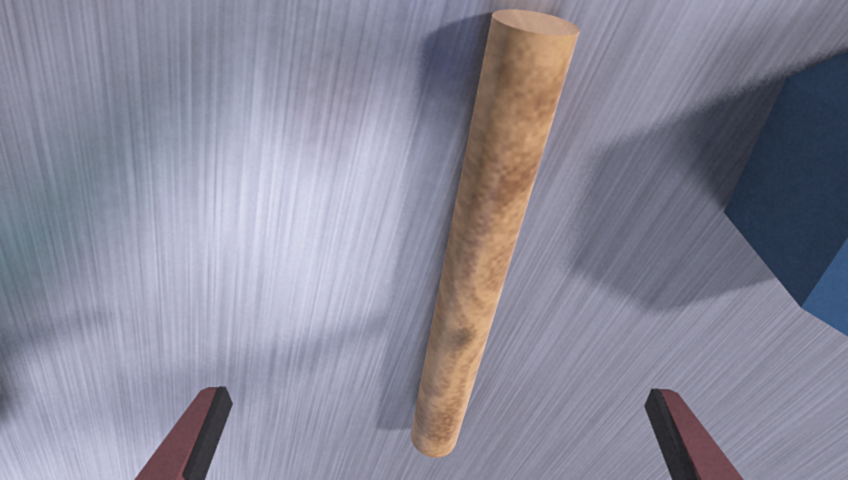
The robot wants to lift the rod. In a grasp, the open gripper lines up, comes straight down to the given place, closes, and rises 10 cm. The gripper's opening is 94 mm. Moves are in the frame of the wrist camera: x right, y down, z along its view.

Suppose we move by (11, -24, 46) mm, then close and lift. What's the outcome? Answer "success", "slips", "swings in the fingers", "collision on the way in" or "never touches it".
success
